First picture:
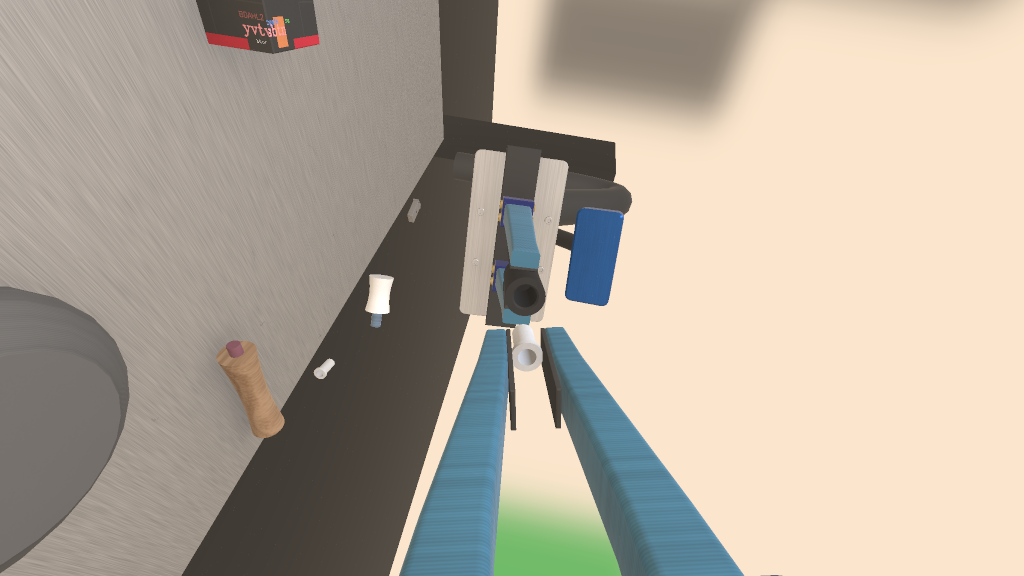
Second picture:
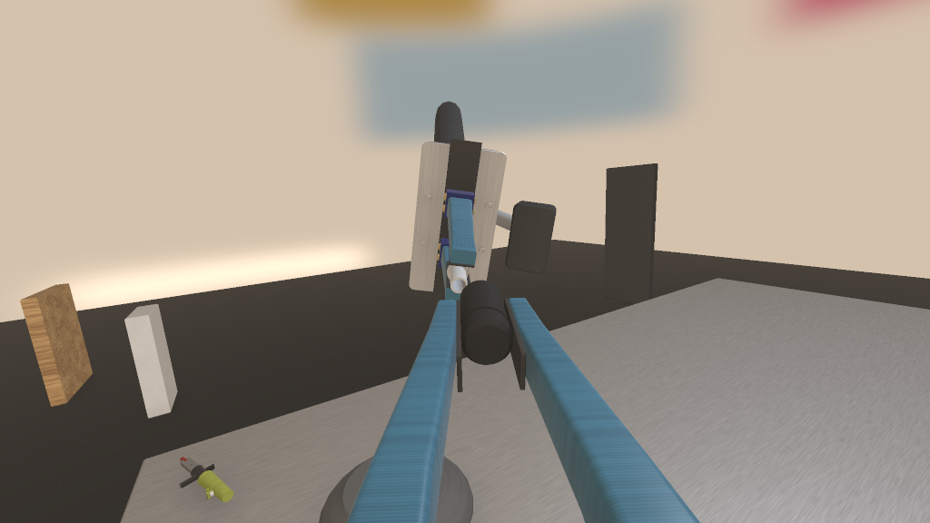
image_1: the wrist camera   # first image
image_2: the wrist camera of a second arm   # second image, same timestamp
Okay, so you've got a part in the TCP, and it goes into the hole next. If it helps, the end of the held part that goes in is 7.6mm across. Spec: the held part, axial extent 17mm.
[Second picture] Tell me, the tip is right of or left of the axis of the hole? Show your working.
Tip at (459, 285), hole at (480, 299)
Gap along the axis ≈ 17.6 mm
Pushed straight in, it lands at (459, 302)
Its miss has a component of 21.2 px left
Scale that way ≈ 2.57 px/mm
Offset = 21.2 / 2.57 = 8.2 mm
Answer: Left

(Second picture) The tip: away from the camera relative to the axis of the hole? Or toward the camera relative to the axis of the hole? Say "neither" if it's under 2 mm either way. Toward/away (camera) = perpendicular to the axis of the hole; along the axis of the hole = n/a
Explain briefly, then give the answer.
The second picture: tip at (459, 285), hole at (480, 299)
The first picture: tip at (522, 333), hole at (525, 297)
Let g be the gap along the axis, d the offset away from the second picture's camera, and s the offset to the right in the second picture
s ≈ -8.2 mm
In the second picture it looks 7.3 mm out along the axis: 0.41 g - 0.91 d - 0.06 s = 7.3
In the first picture it looks -3.8 mm across the axis (right is positive): -0.92 d + 0.4 s = -3.8
Solving: g = 17.9 mm, d = 0.6 mm
Answer: neither

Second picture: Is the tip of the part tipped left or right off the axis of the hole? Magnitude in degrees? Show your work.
Tip at (459, 285)
10 mm back along its center line: (458, 276)
If it were straight, that would be at (458, 277)
The difference has a component of 0.7 px left
At about 2.17 px/mm, that's 0.7 / 2.17 = 0.3 mm
Its rear end leans asin(0.3 / 10) = 2° that way, so its tip points right
Answer: 2° right

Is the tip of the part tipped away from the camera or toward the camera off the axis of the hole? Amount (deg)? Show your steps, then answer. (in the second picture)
Tip at (459, 285)
10 mm back along its center line: (458, 276)
If it were straight, that would be at (458, 277)
The difference has a component of 0.5 px toward the camera
At about 2.03 px/mm, that's 0.5 / 2.03 = 0.2 mm
Its rear end leans asin(0.2 / 10) = 1° that way, so its tip points away from the camera
Answer: 1° away
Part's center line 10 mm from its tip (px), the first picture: (525, 346)
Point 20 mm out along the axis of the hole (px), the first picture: (529, 315)
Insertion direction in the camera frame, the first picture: [-0.03, -0.30, 0.95]
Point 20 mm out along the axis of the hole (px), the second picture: (477, 280)
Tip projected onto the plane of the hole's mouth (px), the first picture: (519, 316)
